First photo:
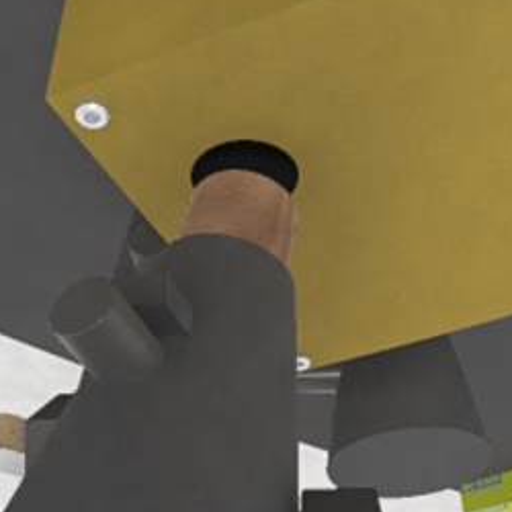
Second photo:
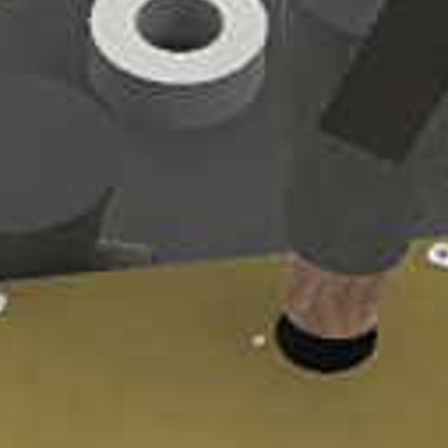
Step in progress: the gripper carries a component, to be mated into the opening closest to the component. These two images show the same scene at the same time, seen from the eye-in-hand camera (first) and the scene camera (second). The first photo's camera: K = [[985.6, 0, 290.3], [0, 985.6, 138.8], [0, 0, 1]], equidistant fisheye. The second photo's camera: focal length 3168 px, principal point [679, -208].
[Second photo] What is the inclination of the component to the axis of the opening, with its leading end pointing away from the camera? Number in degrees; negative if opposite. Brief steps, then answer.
Leading end at [329, 308]
30 mm back along its center line: [360, 171]
If it were straight, that would be at [342, 190]
The difference has a component of 23.7 px further from the camera
At about 4.17 px/mm, that's 23.7 / 4.17 = 5.7 mm
Its rear end leans asin(5.7 / 30) = 11° that way, so its leading end points nearer to the camera
So: -11
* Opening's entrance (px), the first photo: [244, 177]
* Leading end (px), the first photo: [245, 207]
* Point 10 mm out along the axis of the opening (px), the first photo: [245, 223]
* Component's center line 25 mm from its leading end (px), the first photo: [212, 329]
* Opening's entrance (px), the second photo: [325, 334]
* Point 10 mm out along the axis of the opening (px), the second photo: [329, 296]
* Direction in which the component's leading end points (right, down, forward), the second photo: [-0.23, 0.87, 0.44]
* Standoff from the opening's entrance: 6.9 mm
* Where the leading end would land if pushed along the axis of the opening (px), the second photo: [326, 334]
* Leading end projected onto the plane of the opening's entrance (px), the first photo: [244, 176]

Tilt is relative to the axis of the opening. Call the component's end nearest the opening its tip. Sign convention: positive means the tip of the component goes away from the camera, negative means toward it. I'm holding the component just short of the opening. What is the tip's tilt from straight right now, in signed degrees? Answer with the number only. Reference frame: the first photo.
3

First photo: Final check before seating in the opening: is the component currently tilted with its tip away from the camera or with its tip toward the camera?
It is tilted with its tip 3° away from the camera.
